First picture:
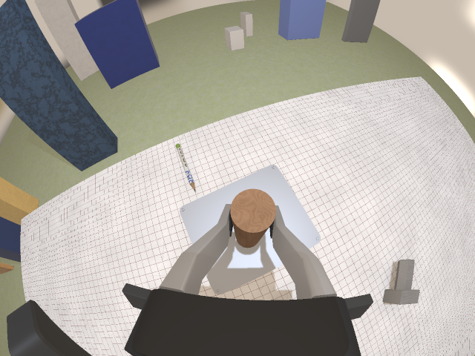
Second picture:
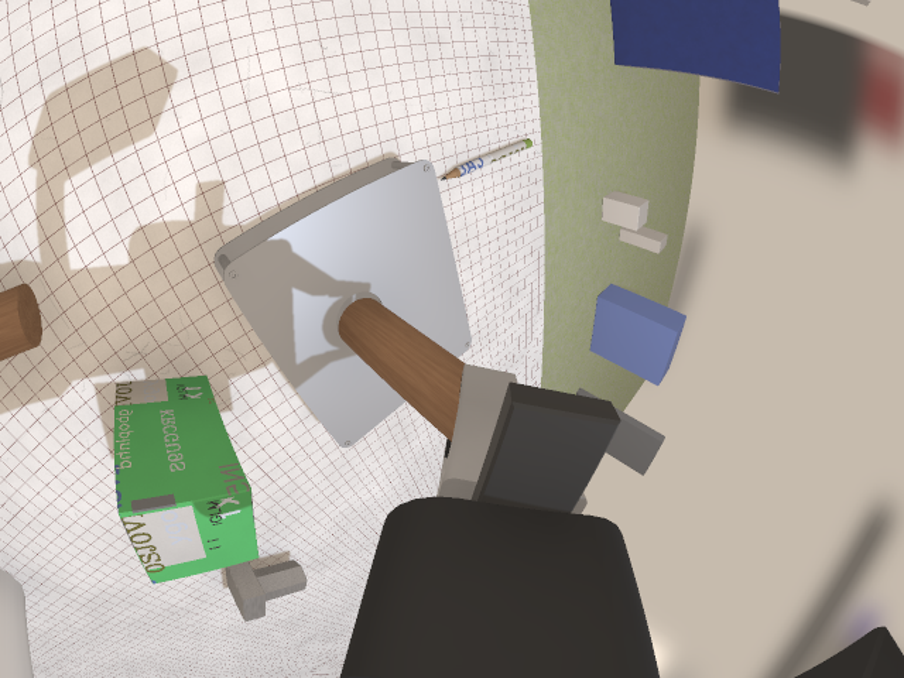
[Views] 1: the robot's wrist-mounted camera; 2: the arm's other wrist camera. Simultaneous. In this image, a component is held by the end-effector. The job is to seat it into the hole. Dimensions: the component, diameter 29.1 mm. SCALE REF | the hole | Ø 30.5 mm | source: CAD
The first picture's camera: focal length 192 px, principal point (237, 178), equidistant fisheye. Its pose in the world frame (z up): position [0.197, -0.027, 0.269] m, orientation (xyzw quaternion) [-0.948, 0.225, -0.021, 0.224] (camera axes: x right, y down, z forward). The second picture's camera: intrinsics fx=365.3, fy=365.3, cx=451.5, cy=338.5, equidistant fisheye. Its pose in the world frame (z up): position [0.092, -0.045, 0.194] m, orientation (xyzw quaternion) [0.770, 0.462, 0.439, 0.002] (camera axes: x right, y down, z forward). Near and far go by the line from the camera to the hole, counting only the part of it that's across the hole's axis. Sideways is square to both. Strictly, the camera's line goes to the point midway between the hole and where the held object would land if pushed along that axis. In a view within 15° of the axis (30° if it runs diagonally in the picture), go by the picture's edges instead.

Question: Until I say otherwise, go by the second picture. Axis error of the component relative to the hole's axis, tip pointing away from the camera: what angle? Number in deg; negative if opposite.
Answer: -1
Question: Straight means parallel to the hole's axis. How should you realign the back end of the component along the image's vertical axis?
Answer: Tilt it up
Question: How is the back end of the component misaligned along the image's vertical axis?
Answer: Tilted down
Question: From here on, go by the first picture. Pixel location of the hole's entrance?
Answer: (246, 235)
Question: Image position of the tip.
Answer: (247, 236)
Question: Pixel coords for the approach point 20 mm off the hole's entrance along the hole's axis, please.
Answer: (246, 233)
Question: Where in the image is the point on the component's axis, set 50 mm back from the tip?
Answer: (249, 228)
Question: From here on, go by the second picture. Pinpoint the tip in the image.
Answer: (361, 322)
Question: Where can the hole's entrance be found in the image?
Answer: (360, 317)
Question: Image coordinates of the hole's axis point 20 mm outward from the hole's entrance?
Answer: (379, 331)
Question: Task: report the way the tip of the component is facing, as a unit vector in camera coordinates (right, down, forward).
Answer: [-0.67, -0.44, 0.60]
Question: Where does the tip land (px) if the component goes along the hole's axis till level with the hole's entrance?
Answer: (359, 320)
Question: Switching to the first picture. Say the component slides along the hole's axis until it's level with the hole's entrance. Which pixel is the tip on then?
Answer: (247, 236)
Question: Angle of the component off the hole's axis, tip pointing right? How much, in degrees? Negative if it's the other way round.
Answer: -2
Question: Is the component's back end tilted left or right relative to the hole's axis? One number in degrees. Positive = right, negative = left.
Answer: 2
